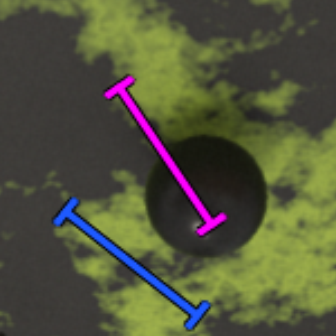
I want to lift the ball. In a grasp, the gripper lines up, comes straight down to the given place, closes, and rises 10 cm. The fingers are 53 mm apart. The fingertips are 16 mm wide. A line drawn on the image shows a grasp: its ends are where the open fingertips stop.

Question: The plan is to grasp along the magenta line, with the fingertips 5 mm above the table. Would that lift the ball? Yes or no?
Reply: Yes
